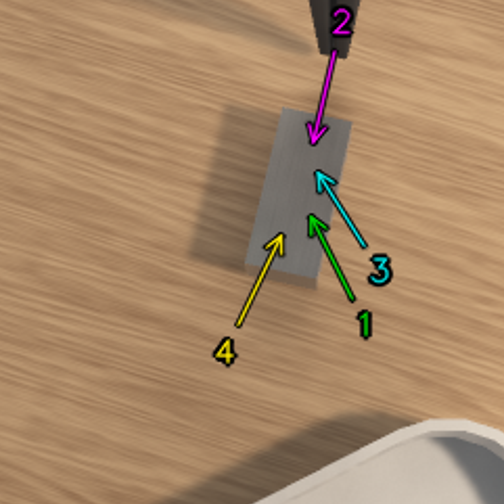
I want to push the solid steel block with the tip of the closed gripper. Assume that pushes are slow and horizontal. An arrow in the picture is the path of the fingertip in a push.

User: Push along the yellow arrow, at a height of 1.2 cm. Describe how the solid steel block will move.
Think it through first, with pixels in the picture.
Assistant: The push goes from (238, 325) to (281, 235).
In the picture, it goes mostly up.
The center of mass is at (299, 199).
The push's line passes through the center of mass.
Pushing up, through the center of mass, slides it with almost no turn.
Answer: It slides along with almost no turn.
